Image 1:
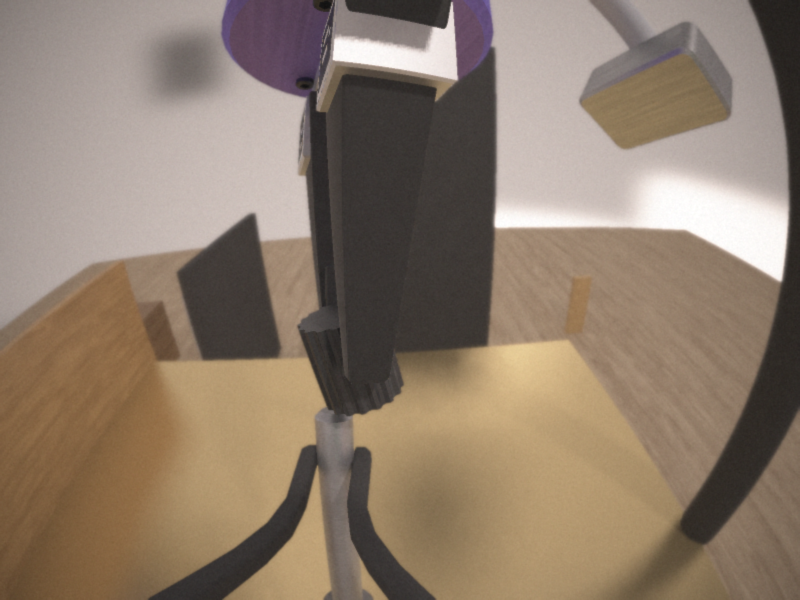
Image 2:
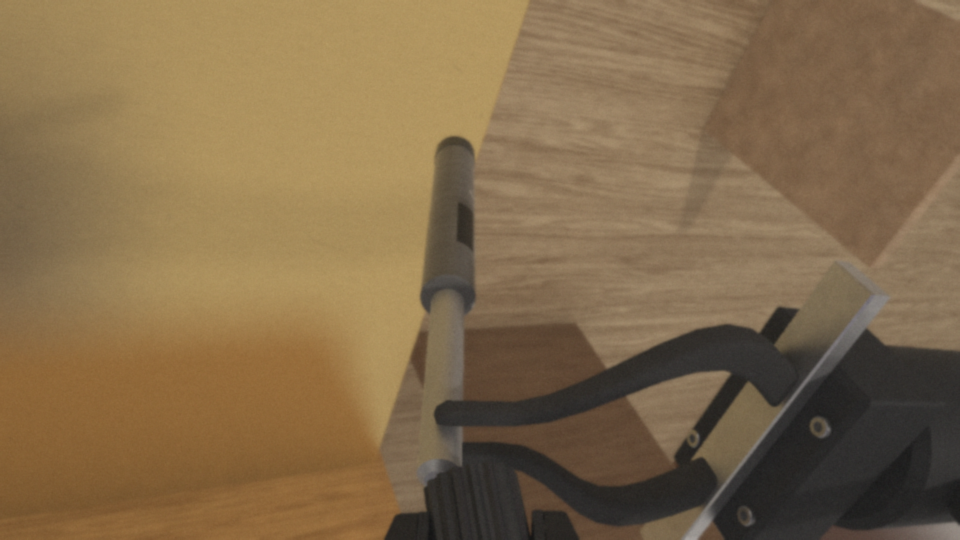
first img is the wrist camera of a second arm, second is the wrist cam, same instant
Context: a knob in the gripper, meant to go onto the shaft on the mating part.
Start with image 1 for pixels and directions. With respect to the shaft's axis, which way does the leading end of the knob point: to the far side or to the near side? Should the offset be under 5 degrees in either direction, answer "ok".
Far side
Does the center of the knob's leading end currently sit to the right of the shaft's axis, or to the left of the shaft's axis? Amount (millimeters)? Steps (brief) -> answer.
Leading end at [364, 392], shaft at [333, 409]
Gap along the axis ≈ 5.5 mm
Pushed straight on, it lands at [364, 416]
Its miss has a component of 31.3 px right
Scale that way ≈ 4.5 px/mm
Offset = 31.3 / 4.5 = 7.0 mm
Answer: Right, 7.0 mm
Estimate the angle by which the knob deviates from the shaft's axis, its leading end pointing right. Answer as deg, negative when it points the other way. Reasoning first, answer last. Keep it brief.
Leading end at [364, 392]
10 mm back along its center line: [350, 351]
If it were straight, that would be at [363, 346]
The difference has a component of 13.1 px left
At about 4.85 px/mm, that's 13.1 / 4.85 = 2.7 mm
Its tail end leans asin(2.7 / 10) = 16° that way, so its leading end points right
Answer: 16
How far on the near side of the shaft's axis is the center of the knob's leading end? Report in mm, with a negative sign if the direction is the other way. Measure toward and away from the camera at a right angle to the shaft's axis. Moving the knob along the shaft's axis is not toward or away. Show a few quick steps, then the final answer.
Image 1: leading end at [364, 392], shaft at [333, 409]
Image 2: leading end at [470, 482], shaft at [438, 480]
Let g be the gap along the axis, d the offset away from image 1's camera, and s the offset to the right in image 1
s ≈ 7.0 mm
In image 1 it looks 3.5 mm out along the axis: 0.95 g + 0.32 d - 0.01 s = 3.5
In image 2 it looks 5.8 mm across the axis (right is positive): -0.99 d + 0.12 s = 5.8
Solving: g = 5.4 mm, d = -5.0 mm
Answer: 5.0
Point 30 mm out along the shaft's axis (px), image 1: [330, 277]
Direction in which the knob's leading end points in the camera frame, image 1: [0.24, 0.92, 0.31]
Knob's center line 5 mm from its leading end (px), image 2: [475, 509]
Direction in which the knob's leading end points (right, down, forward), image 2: [-0.18, -0.76, 0.62]
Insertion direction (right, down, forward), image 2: [-0.01, -0.54, 0.84]
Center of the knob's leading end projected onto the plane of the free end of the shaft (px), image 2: [470, 459]
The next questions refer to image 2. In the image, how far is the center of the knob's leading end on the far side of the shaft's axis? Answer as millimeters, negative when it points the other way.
-6.2
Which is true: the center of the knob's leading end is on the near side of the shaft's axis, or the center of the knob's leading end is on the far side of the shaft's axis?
Near side
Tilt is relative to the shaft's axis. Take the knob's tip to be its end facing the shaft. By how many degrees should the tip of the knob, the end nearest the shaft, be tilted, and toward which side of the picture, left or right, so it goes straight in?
10° to the right
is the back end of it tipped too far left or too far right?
right
